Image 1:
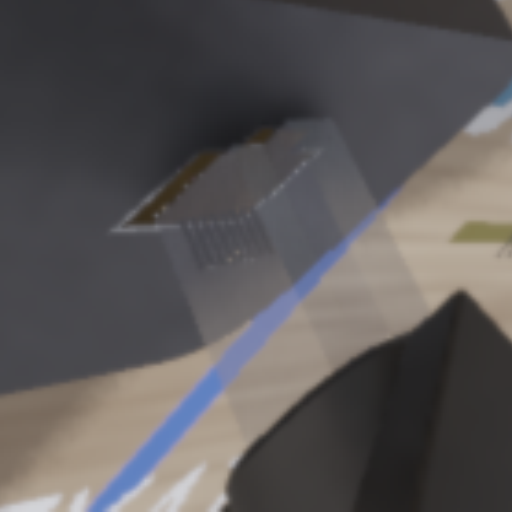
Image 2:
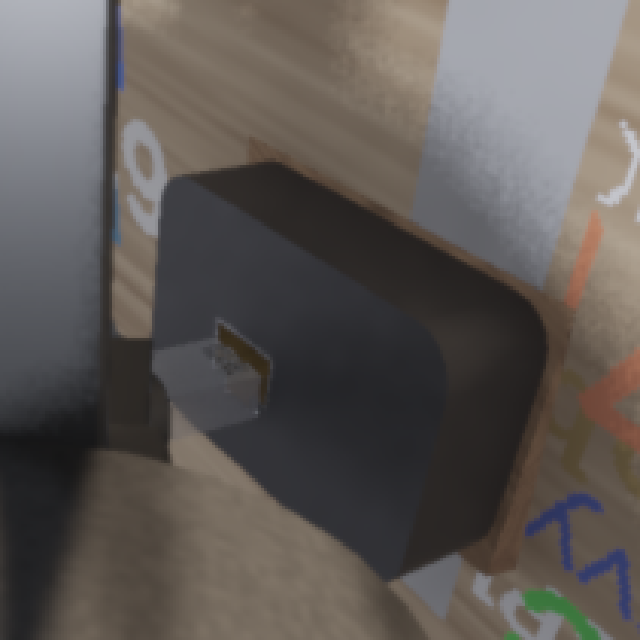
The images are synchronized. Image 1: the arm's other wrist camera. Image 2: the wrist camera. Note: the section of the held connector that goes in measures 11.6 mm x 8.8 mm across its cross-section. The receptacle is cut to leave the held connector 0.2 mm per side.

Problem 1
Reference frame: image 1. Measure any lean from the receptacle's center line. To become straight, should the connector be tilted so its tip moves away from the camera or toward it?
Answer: It should be tilted so its tip moves away from the camera.
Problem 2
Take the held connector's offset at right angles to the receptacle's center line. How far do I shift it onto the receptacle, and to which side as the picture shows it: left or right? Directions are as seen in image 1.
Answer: 2 mm to the left
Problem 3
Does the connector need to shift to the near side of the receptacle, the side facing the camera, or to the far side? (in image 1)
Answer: far
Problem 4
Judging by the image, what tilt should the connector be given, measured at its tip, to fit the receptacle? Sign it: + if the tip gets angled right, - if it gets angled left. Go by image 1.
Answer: 2°
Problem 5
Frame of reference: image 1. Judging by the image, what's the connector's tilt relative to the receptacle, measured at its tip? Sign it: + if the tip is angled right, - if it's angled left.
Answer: -2°
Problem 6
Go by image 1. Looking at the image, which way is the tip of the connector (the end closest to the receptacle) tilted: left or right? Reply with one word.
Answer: left
